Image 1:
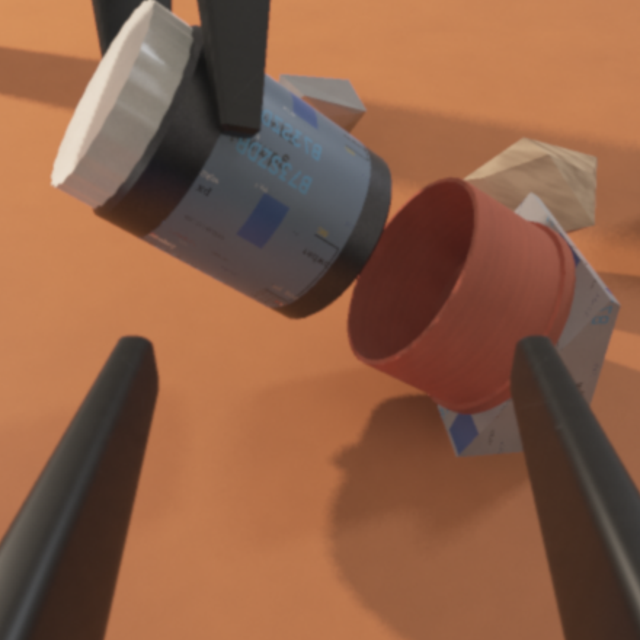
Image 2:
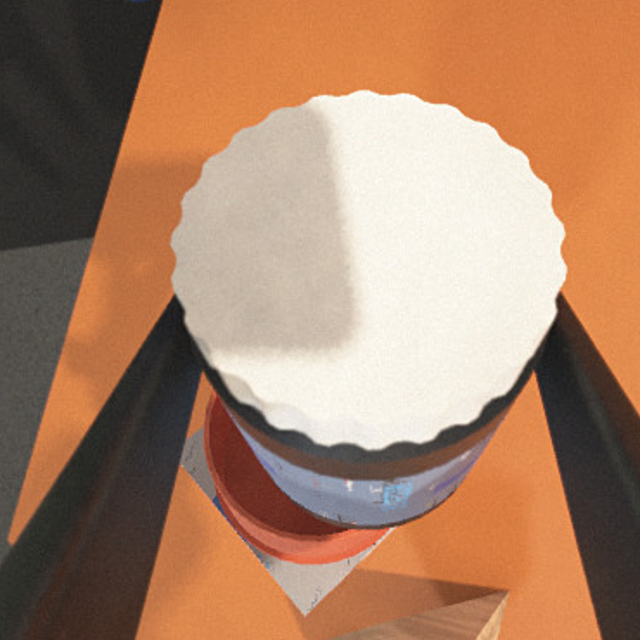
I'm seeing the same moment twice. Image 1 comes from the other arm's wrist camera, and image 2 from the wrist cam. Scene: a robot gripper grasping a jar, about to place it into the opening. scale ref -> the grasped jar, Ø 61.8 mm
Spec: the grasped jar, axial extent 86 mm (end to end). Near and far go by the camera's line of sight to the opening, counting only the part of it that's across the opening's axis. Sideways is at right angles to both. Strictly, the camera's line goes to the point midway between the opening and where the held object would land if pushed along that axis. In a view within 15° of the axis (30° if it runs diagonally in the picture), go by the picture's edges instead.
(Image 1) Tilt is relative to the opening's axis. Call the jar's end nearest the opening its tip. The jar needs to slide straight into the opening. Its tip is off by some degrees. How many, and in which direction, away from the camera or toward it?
4 degrees, away from the camera.
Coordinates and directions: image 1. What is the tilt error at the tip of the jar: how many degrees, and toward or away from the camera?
4° away from the camera
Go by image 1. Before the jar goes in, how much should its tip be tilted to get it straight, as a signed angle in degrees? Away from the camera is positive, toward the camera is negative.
-4°
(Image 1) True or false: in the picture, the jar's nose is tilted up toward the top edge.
False
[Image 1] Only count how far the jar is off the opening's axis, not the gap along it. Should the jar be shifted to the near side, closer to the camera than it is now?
Yes
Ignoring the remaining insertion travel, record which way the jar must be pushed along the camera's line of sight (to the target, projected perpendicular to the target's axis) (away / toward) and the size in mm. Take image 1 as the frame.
Toward, 14 mm
